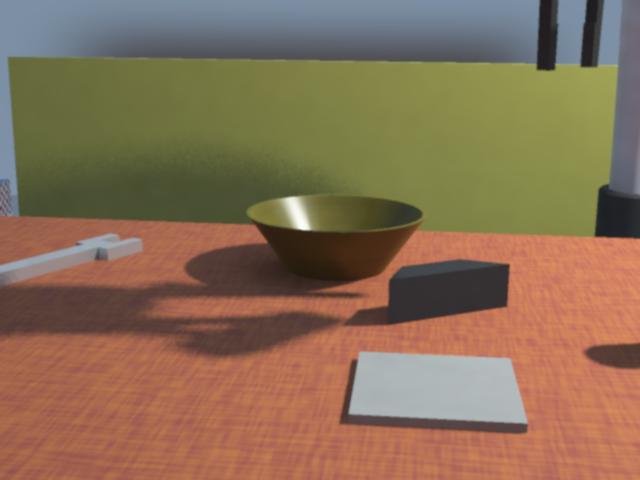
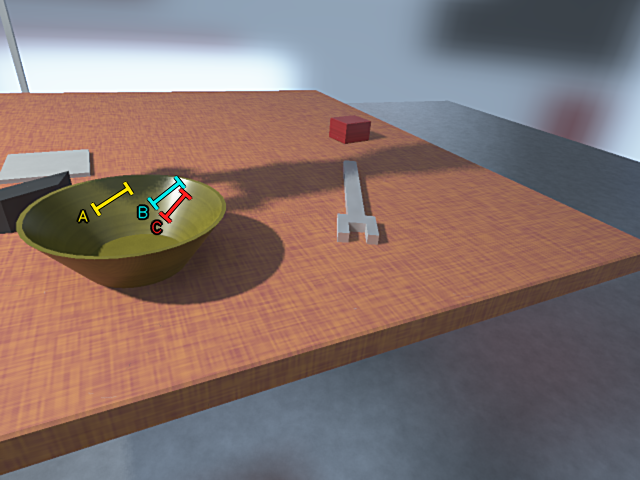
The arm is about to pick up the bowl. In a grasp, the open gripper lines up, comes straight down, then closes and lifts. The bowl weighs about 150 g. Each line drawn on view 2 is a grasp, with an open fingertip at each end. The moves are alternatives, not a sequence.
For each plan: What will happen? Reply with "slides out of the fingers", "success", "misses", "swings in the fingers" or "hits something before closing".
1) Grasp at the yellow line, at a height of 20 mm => hits something before closing
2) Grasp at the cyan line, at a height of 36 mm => swings in the fingers
